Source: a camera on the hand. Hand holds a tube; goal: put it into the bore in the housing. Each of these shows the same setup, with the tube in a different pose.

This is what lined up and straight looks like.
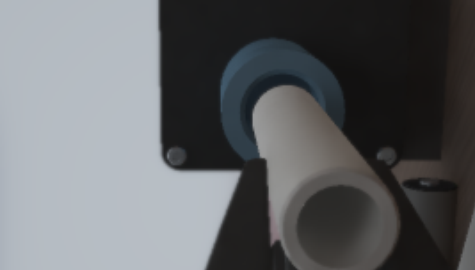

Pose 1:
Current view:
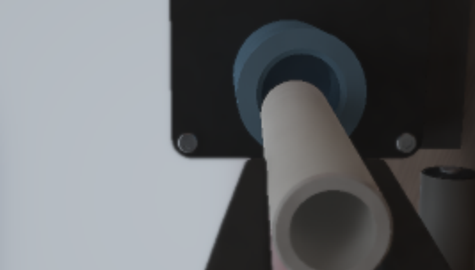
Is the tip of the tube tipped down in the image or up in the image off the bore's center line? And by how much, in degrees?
1.1° up

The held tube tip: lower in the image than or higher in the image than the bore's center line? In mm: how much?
5.0 mm lower

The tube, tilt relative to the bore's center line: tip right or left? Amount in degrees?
1.8° right
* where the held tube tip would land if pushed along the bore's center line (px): (294, 113)
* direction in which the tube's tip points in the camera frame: [0.03, -0.26, 0.97]

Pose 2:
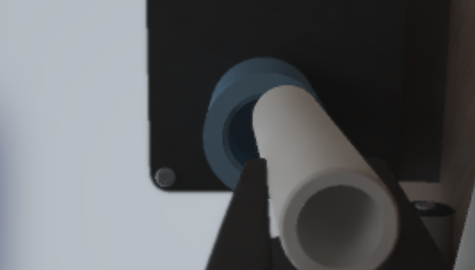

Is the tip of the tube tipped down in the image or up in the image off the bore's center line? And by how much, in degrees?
0.1° down

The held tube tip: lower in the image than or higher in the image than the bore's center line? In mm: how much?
5.4 mm higher

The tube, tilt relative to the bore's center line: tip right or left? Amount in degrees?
1.8° left
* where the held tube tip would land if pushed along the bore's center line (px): (285, 117)
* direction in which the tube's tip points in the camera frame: [0.00, -0.24, 0.97]

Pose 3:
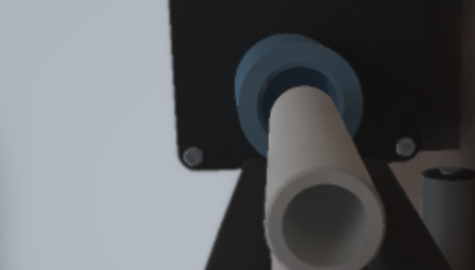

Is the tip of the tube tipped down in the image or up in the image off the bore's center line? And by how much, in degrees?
0.2° up

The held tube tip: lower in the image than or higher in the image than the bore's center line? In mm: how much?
2.4 mm lower

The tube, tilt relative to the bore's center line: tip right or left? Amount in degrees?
3.7° right
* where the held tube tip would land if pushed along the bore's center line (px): (300, 114)
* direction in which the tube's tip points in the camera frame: [0.06, -0.23, 0.97]

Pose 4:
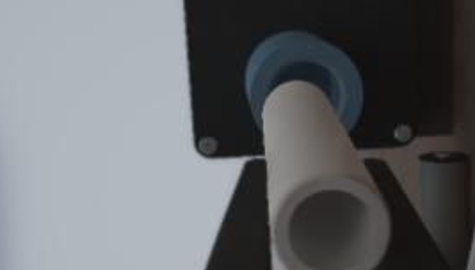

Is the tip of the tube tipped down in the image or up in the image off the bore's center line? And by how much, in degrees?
1.0° up

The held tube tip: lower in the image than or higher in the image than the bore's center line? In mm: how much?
0.1 mm higher

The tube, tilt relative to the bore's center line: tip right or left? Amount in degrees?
2.2° right
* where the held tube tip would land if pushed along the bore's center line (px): (286, 96)
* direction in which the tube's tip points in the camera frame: [0.04, -0.26, 0.97]

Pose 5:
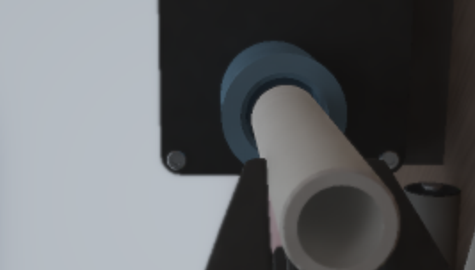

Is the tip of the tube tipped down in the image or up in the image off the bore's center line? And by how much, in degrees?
0.0°

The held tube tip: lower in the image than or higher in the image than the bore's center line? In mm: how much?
0.7 mm higher

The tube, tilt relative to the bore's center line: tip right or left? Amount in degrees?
0.1° left
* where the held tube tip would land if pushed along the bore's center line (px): (283, 114)
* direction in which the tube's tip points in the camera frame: [0.00, -0.24, 0.97]

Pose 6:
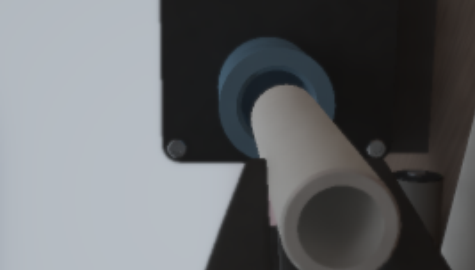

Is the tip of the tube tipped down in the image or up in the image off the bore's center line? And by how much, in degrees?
0.1° up

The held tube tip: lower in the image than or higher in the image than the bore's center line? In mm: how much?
0.7 mm higher

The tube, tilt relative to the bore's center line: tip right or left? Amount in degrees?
0.1° left
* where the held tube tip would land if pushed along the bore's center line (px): (277, 103)
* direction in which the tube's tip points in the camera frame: [0.00, -0.24, 0.97]

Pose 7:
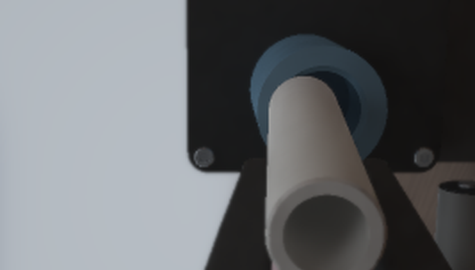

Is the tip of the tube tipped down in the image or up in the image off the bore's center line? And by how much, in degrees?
2.1° up

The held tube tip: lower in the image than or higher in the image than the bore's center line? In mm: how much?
0.4 mm higher

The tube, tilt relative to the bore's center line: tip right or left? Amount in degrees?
3.5° right
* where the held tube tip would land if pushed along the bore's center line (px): (303, 109)
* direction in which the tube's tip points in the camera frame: [0.06, -0.27, 0.96]
